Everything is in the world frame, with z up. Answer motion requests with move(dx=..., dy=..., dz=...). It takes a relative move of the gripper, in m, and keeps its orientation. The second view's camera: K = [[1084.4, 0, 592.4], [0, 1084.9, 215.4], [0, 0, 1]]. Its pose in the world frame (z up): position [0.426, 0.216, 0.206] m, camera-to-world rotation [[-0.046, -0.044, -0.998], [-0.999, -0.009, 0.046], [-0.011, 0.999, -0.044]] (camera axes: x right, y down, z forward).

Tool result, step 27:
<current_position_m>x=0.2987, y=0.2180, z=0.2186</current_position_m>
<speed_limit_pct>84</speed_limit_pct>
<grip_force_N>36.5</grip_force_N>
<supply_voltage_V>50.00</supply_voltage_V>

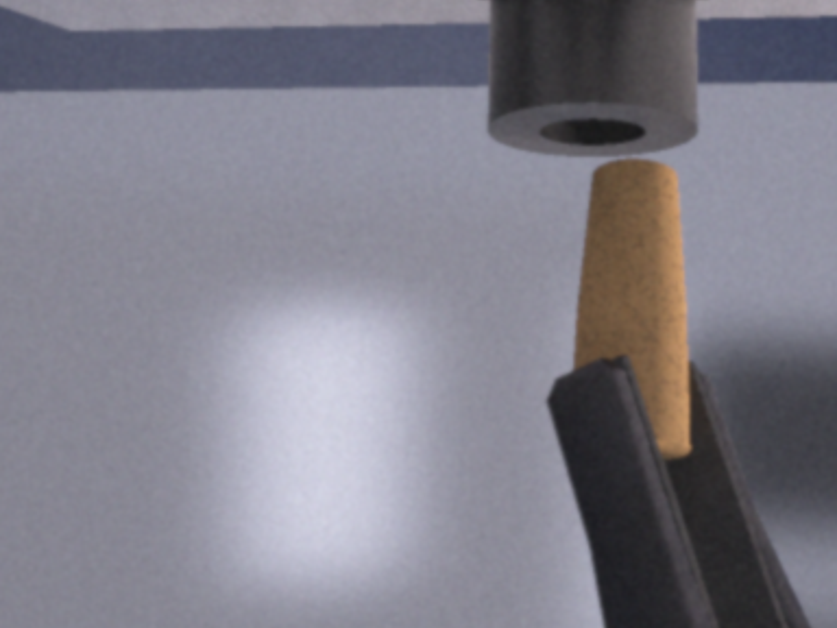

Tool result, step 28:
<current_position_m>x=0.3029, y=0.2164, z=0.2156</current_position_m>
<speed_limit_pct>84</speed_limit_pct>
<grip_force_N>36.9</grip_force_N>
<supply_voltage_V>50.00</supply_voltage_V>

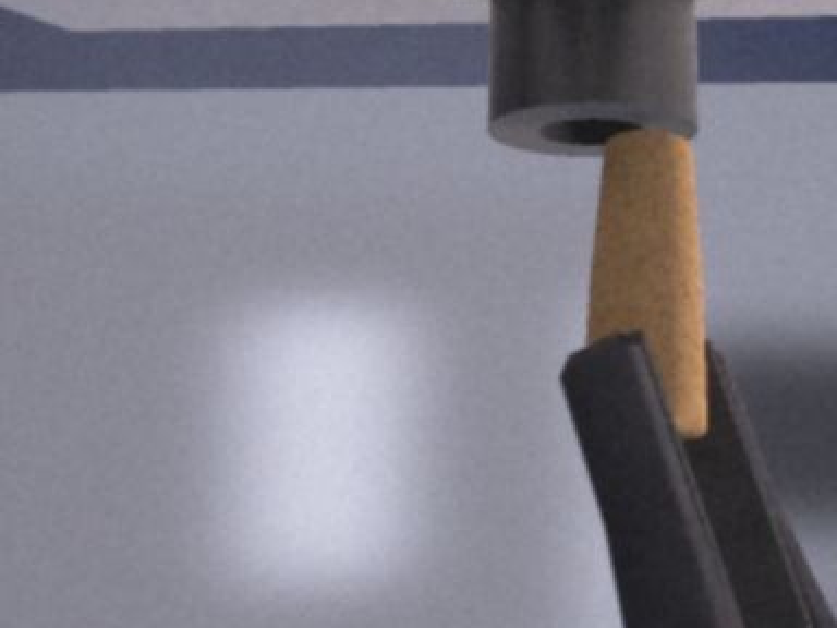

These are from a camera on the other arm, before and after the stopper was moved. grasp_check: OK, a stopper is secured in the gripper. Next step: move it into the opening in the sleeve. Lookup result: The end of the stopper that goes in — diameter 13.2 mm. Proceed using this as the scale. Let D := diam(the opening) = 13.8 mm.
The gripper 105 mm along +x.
move(dx=0.1050, dy=0.0000, dz=0.0000)
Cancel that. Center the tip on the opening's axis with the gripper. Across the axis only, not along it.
move(dx=-0.0041, dy=0.0070, dz=0.0007)
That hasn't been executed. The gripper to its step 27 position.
move(dx=-0.0042, dy=0.0016, dz=0.0030)
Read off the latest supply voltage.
50.00 V
